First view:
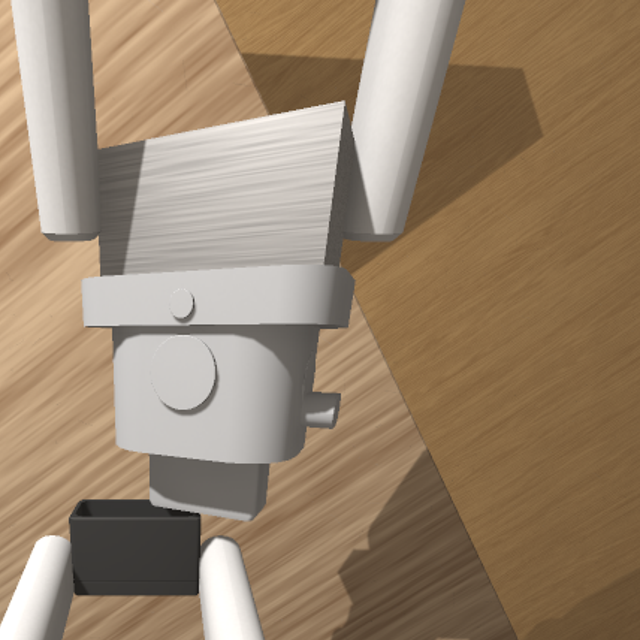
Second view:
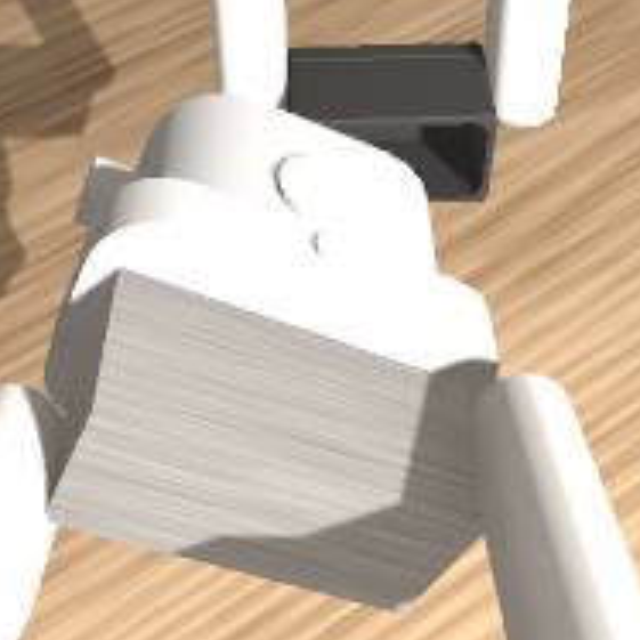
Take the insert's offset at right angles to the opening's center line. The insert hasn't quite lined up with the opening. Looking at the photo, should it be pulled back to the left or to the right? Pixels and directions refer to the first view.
It should be pulled back to the left.

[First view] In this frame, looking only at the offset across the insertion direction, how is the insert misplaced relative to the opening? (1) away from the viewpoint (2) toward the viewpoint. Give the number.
2

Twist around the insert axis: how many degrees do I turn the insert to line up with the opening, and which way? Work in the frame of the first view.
26.2°, counterclockwise

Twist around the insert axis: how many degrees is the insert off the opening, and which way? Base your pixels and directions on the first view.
26.2°, clockwise

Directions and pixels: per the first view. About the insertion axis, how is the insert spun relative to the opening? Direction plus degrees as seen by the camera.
CW 26.2°

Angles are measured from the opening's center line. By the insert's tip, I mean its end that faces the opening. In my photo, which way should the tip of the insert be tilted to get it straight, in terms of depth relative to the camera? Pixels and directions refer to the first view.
Toward the camera

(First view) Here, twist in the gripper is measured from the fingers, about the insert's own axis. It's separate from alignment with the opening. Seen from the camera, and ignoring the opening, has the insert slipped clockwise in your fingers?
Yes

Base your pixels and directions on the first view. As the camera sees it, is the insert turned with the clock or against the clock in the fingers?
with
